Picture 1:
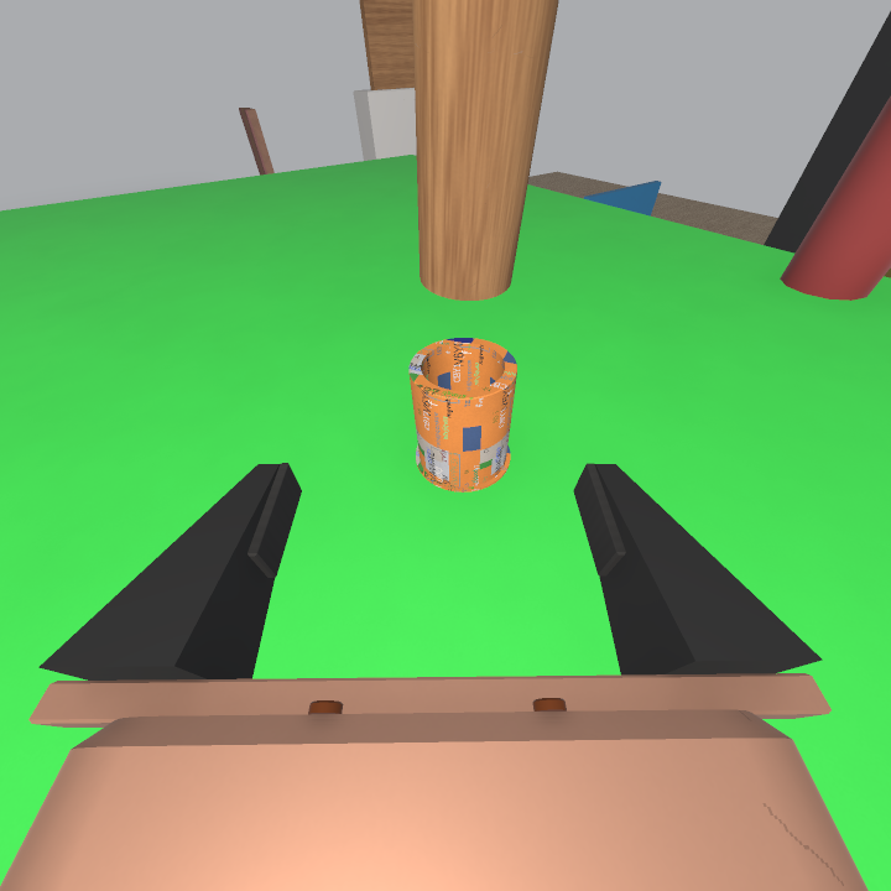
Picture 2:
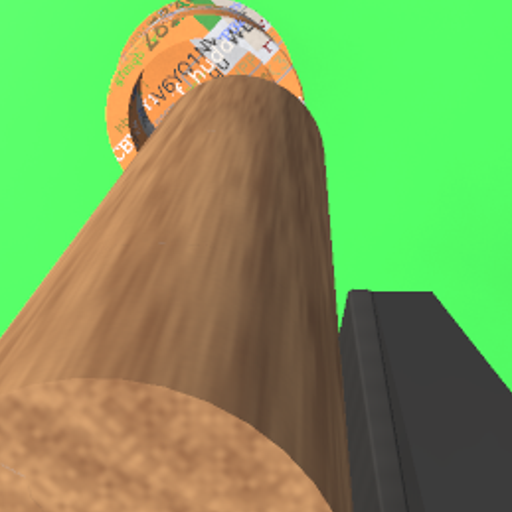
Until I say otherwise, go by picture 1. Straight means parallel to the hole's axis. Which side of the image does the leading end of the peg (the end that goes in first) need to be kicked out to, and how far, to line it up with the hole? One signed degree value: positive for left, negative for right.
-4°
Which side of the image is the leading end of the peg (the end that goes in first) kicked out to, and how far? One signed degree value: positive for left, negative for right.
4°
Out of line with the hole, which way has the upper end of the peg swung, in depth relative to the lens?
Toward the lens
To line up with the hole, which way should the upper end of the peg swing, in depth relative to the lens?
Away from the lens
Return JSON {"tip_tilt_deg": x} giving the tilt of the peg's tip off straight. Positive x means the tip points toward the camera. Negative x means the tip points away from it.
{"tip_tilt_deg": -4}
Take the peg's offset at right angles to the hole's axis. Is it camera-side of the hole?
No.
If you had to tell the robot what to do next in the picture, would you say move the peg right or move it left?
I'd say move it left.
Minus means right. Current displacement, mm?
-1 mm
